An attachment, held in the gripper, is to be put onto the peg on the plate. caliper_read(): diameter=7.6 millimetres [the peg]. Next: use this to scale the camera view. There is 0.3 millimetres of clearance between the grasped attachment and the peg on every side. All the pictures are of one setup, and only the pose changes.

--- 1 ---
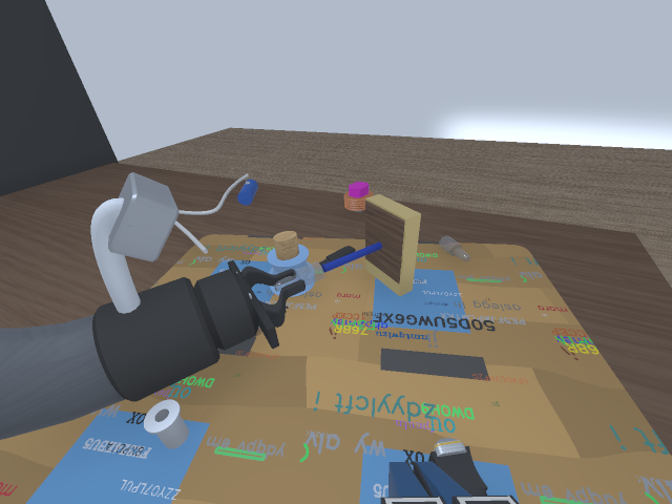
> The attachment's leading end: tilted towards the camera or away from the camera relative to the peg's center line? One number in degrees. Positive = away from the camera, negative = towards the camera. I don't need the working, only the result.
0

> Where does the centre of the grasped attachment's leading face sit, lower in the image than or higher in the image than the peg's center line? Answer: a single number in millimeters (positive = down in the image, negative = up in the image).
-0.2
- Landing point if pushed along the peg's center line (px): (323, 268)
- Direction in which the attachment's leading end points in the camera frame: [0.84, -0.33, 0.42]

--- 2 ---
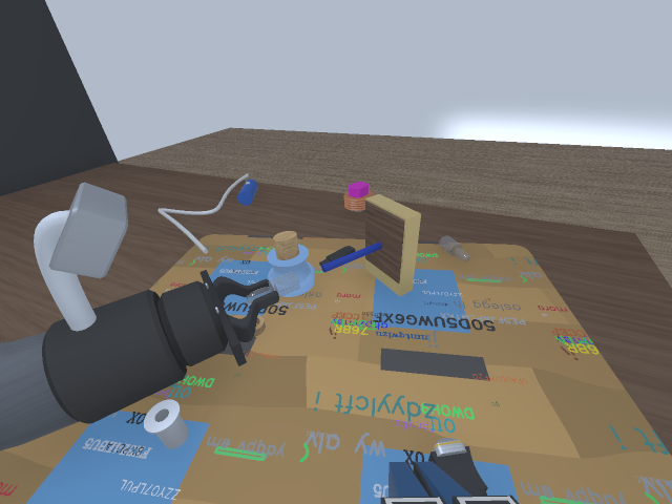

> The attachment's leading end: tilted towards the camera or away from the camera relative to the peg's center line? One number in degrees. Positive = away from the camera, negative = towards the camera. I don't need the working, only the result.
0

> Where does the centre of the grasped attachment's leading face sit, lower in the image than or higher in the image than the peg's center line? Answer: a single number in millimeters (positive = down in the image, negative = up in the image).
0.0
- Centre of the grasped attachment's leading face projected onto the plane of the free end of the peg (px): (323, 268)
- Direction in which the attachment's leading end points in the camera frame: [0.84, -0.33, 0.42]

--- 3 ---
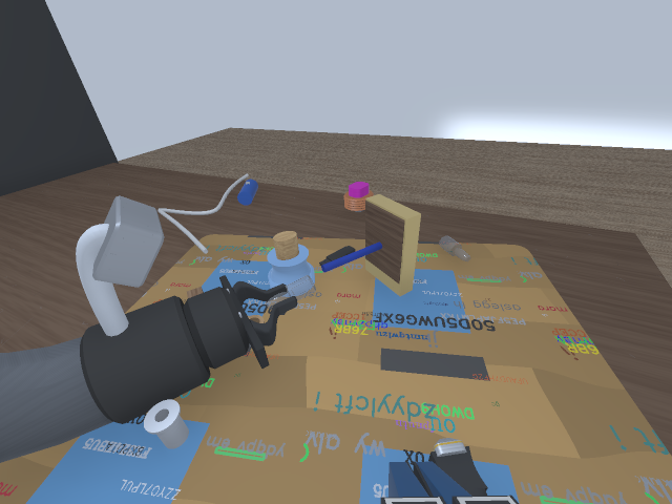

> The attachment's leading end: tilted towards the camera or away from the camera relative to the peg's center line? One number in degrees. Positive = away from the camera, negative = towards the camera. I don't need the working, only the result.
-11

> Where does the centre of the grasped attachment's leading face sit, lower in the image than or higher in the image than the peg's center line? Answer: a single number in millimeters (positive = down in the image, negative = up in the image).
7.9
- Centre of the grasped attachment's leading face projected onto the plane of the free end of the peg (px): (326, 276)
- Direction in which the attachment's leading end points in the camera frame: [0.86, -0.44, 0.25]

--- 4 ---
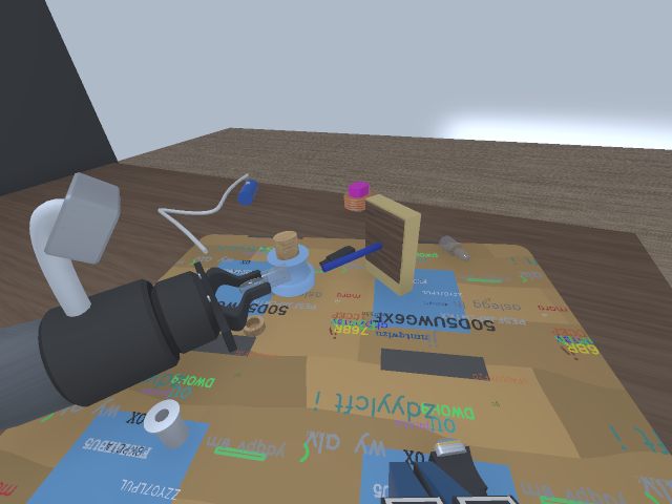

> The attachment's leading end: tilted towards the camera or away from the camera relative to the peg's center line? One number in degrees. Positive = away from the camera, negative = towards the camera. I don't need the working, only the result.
-15

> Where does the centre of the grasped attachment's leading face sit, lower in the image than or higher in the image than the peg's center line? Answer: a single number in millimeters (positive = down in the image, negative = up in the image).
-10.0
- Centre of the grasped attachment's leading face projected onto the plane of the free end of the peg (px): (318, 259)
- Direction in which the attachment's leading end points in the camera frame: [0.92, -0.35, 0.18]

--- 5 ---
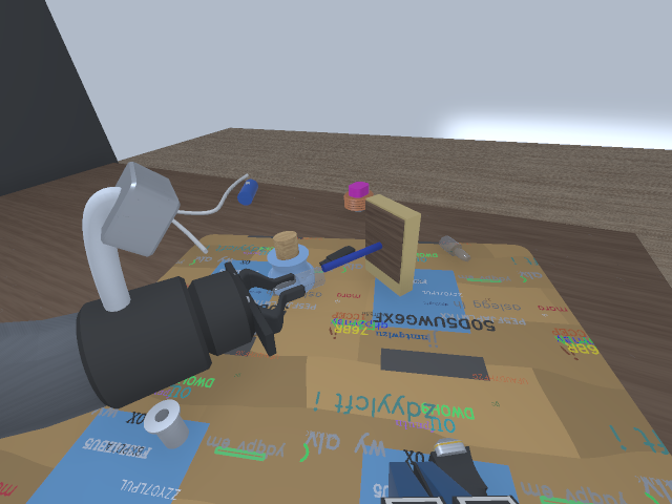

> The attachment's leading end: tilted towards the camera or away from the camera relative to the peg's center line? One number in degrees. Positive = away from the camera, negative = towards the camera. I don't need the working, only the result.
3

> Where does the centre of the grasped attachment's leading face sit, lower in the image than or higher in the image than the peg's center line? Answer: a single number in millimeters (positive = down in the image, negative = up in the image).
4.9
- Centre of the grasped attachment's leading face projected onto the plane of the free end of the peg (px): (328, 272)
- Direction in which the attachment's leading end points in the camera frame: [0.84, -0.28, 0.46]

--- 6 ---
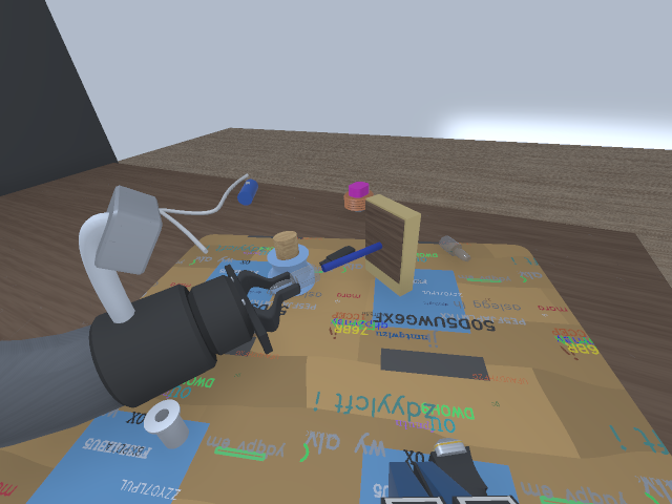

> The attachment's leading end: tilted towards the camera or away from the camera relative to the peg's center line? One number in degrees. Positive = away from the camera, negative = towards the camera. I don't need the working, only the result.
-3

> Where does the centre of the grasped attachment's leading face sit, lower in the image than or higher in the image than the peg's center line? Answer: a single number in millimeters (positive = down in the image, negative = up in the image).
0.1
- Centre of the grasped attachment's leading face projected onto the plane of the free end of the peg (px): (323, 269)
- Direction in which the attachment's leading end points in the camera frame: [0.85, -0.37, 0.38]

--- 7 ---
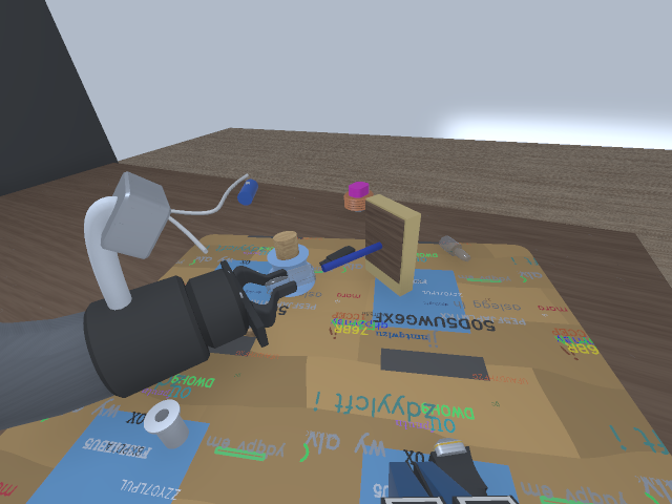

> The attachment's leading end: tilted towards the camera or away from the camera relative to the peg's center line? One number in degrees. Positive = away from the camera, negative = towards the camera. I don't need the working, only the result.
-13

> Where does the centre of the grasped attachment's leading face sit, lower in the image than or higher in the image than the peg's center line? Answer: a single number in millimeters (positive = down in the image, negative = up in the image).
-0.8
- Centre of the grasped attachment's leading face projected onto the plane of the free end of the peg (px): (322, 268)
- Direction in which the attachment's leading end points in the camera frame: [0.93, -0.29, 0.21]

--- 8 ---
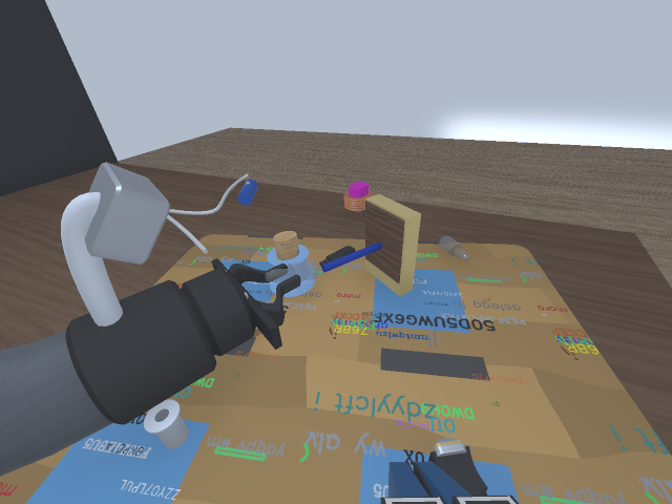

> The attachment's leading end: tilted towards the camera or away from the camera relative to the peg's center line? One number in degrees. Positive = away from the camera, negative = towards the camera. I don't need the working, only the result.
9

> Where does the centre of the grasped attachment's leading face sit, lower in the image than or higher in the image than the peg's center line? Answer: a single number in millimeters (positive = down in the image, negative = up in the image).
-2.8
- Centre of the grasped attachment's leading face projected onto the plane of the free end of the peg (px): (325, 264)
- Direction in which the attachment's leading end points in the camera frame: [0.83, -0.11, 0.54]
